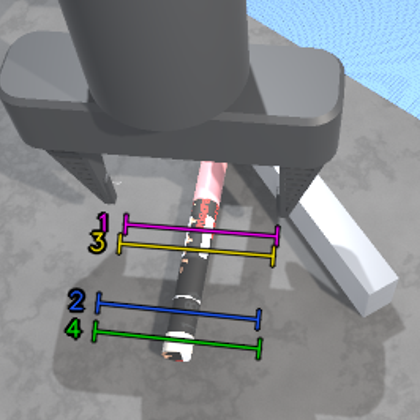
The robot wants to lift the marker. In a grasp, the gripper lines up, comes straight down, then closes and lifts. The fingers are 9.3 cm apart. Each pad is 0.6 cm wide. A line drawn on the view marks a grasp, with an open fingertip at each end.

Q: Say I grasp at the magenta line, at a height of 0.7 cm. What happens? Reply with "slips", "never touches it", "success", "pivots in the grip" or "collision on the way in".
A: success
